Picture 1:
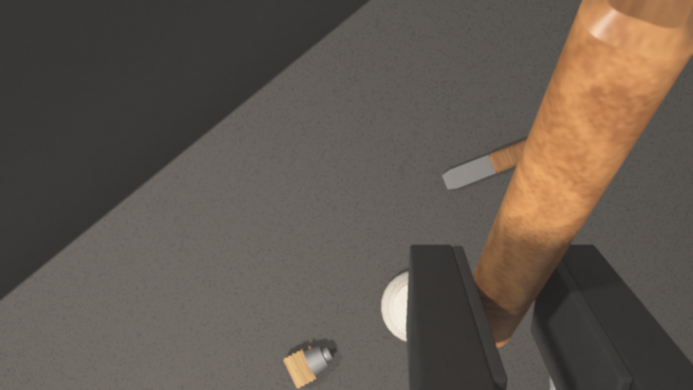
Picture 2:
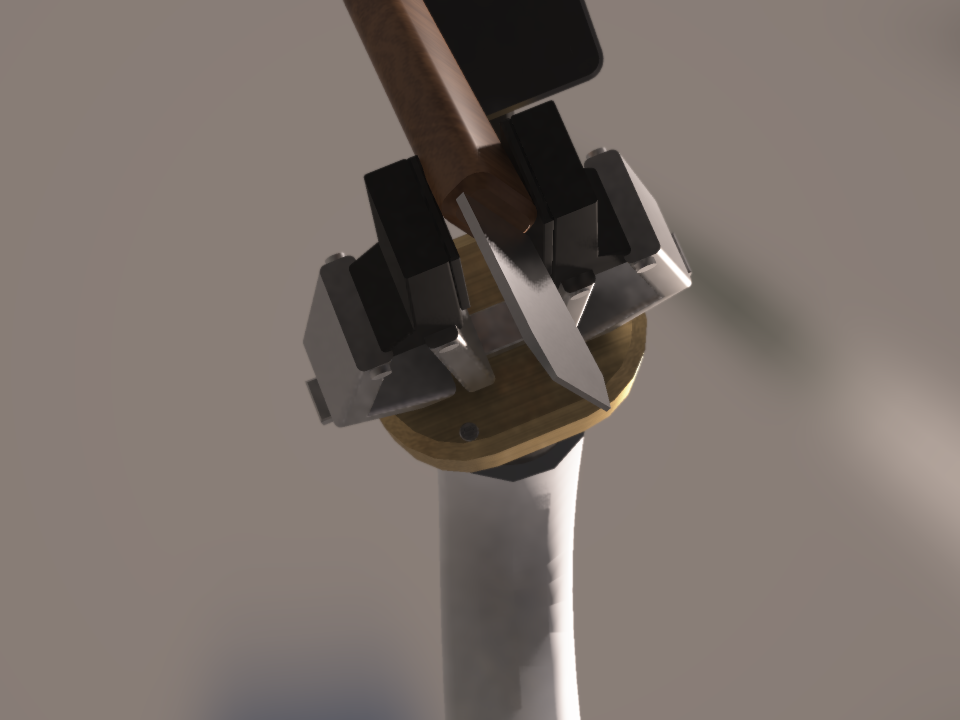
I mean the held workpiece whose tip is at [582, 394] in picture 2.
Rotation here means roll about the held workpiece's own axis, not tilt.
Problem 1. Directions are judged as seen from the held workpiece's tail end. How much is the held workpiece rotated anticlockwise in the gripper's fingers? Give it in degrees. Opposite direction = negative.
-30
